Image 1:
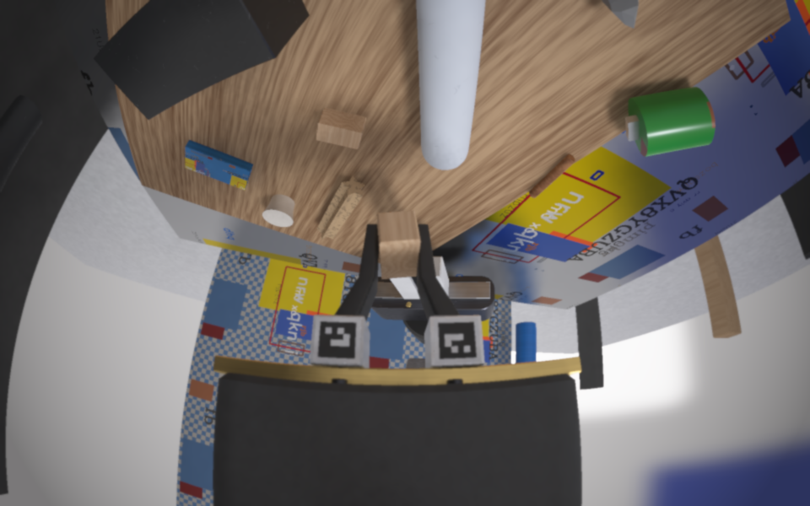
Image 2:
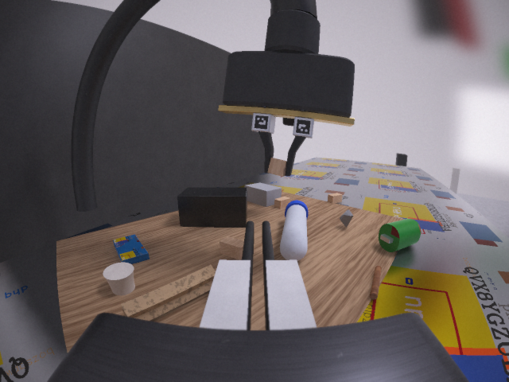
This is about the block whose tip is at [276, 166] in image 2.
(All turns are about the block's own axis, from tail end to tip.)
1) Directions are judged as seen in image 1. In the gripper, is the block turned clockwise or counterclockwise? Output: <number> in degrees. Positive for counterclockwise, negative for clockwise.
6
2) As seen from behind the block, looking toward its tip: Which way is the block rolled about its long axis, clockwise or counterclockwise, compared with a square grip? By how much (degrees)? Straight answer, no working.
counterclockwise, 6°
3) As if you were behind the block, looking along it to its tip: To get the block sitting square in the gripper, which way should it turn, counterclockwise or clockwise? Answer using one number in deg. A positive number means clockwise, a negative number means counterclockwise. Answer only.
6
